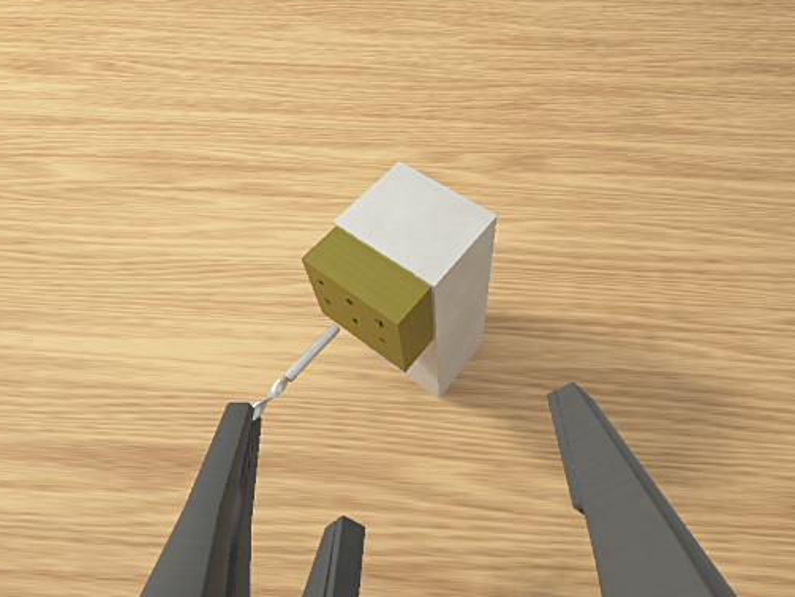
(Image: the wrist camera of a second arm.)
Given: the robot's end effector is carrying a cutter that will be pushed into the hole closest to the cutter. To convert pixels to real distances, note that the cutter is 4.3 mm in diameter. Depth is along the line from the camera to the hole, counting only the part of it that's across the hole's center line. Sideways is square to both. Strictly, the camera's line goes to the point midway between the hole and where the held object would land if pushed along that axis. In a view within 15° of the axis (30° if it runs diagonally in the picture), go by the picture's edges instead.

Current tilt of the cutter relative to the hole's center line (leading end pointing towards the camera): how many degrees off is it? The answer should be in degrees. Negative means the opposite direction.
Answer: 0

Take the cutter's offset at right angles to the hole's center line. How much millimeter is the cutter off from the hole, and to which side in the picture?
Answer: 2.6 mm to the right

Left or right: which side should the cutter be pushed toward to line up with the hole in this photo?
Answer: left
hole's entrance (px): (350, 302)
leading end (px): (336, 327)
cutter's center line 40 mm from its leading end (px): (258, 408)
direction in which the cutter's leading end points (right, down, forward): [0.60, -0.66, 0.46]
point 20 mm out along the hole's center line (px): (314, 339)
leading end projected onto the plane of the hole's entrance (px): (355, 307)
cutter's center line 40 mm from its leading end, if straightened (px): (258, 408)
